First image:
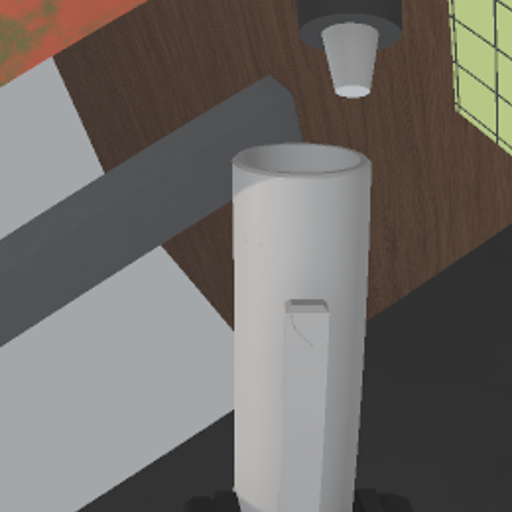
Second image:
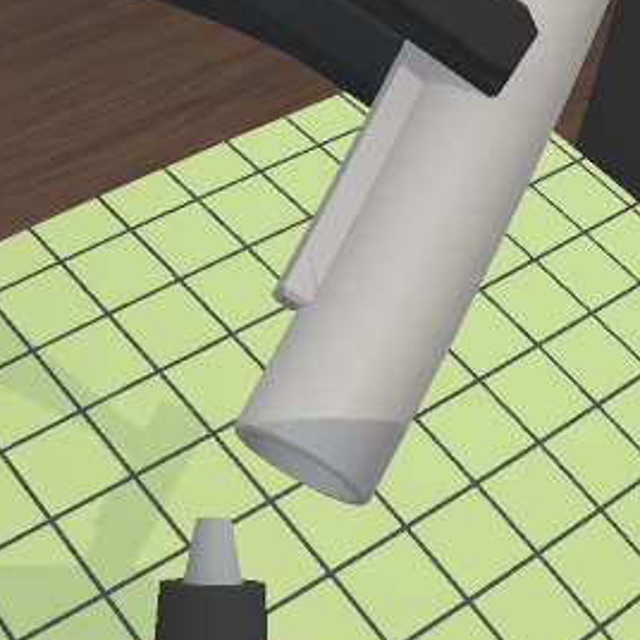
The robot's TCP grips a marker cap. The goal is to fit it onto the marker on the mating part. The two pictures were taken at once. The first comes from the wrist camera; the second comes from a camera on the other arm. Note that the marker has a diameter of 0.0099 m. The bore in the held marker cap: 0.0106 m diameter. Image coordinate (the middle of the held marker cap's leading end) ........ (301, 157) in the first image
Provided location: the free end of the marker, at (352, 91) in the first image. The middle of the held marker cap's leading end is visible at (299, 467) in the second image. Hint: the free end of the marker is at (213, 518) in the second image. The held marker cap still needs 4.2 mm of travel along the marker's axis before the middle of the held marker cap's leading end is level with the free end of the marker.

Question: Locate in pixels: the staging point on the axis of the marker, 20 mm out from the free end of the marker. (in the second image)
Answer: (212, 275)
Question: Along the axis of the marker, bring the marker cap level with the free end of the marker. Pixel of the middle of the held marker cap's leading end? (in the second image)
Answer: (298, 520)
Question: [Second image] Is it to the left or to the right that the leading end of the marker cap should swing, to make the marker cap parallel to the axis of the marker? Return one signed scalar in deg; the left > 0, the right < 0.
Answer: -29
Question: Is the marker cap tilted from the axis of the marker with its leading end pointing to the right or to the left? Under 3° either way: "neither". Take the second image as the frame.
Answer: Left
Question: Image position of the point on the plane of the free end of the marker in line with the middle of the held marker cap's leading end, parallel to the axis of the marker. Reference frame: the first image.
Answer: (300, 113)
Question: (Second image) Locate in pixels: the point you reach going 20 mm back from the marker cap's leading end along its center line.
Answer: (408, 260)
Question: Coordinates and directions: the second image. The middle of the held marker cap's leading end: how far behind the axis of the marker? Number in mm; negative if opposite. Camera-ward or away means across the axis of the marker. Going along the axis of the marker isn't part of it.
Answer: -2.3
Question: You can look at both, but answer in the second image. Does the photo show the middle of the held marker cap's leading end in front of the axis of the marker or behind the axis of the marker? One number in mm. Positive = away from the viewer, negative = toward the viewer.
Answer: -2.3
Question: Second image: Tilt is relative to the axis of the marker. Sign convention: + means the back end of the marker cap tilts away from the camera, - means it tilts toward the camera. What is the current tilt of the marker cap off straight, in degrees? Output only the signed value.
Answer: +10
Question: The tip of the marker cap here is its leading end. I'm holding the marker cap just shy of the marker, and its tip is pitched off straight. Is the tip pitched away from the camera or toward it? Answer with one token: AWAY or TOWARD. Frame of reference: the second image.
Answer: TOWARD
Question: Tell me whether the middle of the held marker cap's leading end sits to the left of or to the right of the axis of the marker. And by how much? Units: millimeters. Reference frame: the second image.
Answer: 7.0 mm right
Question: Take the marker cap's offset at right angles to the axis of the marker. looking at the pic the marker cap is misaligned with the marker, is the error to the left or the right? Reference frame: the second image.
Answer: to the right
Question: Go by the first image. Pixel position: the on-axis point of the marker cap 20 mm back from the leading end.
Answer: (299, 360)
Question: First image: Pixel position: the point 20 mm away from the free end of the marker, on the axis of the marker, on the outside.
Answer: (355, 326)
